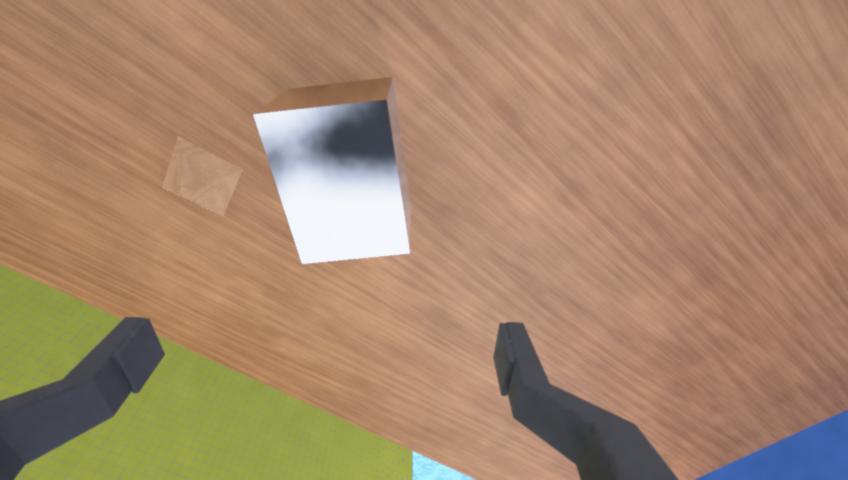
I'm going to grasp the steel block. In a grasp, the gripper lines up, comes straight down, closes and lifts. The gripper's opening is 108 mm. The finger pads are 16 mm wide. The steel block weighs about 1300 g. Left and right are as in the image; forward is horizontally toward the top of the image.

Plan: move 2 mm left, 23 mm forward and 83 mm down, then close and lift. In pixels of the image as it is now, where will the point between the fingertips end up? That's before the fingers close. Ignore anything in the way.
(351, 173)

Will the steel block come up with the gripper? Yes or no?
Yes

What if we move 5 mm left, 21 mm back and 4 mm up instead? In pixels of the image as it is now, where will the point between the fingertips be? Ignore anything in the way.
(320, 390)

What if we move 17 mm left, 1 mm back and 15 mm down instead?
(288, 310)

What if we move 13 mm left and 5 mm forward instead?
(286, 327)

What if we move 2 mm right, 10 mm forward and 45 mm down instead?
(351, 238)

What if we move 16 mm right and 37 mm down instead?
(387, 268)

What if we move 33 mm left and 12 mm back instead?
(237, 365)

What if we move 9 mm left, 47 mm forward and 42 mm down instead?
(309, 153)

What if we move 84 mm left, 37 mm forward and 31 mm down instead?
(81, 193)
